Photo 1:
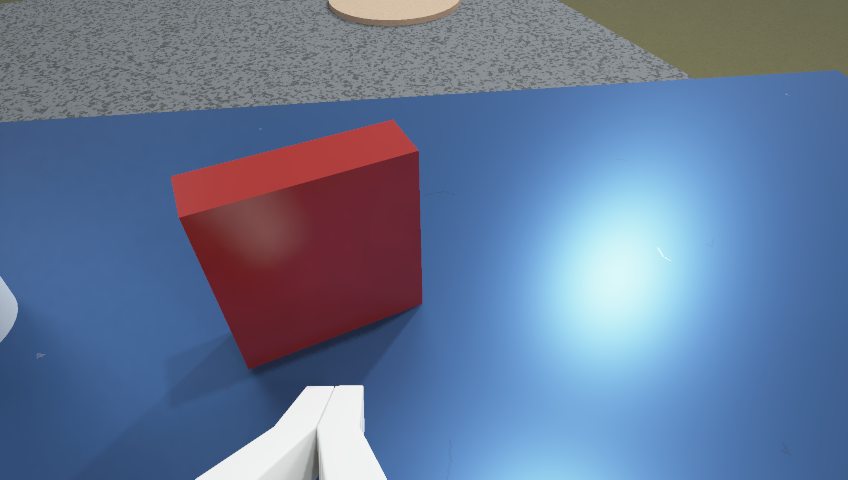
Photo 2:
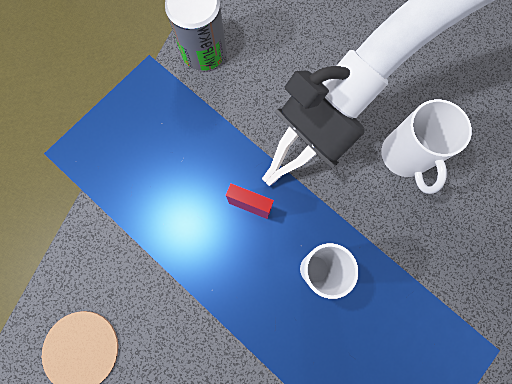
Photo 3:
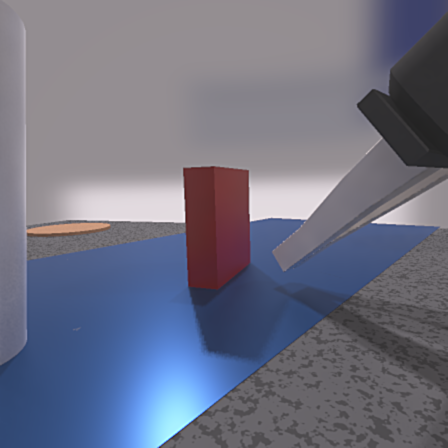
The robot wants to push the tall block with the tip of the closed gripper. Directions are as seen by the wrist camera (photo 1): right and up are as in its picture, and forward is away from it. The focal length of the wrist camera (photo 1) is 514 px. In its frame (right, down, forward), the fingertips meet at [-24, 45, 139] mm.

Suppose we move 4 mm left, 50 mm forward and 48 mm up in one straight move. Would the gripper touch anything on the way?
Yes

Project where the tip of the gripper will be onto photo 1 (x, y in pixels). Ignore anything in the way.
[348, 233]
